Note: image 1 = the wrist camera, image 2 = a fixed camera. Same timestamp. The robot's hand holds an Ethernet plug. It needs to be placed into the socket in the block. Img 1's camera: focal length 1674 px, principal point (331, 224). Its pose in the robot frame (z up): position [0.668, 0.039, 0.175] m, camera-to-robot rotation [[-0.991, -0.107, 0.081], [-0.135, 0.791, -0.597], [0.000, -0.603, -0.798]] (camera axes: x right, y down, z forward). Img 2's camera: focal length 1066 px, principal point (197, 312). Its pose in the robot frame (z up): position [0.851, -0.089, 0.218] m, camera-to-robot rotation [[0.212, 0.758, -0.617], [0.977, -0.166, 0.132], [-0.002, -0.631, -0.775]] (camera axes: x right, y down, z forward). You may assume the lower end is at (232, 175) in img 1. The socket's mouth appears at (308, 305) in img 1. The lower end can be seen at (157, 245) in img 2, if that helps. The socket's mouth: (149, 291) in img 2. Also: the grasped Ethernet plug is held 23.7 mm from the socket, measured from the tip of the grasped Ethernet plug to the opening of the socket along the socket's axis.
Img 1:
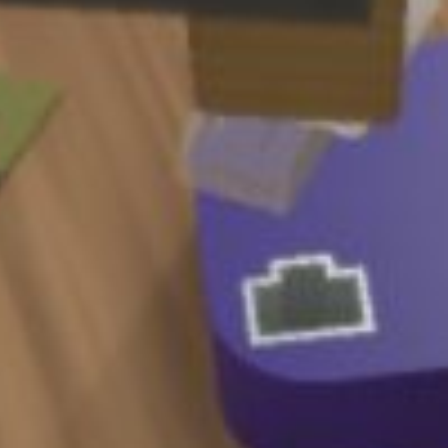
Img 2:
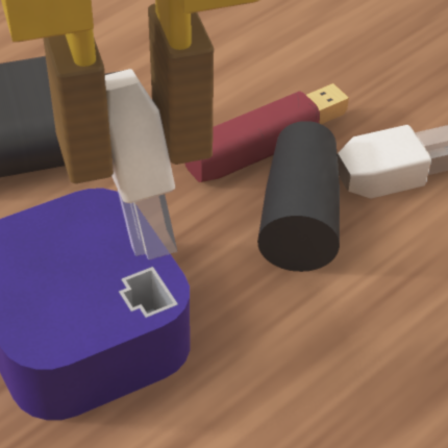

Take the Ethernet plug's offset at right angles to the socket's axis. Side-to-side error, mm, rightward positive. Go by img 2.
3 mm

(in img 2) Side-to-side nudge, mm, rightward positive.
-3 mm

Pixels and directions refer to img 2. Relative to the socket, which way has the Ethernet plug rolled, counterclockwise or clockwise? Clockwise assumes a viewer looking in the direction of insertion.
Clockwise

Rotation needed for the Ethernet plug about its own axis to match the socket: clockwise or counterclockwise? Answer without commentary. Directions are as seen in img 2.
Counterclockwise

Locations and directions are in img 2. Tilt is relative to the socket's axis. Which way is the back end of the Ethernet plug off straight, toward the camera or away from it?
Away from the camera, by 20°.

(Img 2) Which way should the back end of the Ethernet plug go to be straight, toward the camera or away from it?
Toward the camera, by 20°.

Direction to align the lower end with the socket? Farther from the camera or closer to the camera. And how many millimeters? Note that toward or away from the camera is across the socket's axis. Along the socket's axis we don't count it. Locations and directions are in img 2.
Farther, 7 mm

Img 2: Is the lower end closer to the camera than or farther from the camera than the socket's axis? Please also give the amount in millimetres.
Closer, 7 mm
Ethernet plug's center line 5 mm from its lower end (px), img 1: (249, 143)
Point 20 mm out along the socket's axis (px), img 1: (306, 194)
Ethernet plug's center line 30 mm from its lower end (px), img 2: (128, 119)
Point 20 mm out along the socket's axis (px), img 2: (146, 235)
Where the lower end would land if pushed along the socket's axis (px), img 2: (160, 313)
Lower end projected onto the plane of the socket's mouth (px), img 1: (242, 309)
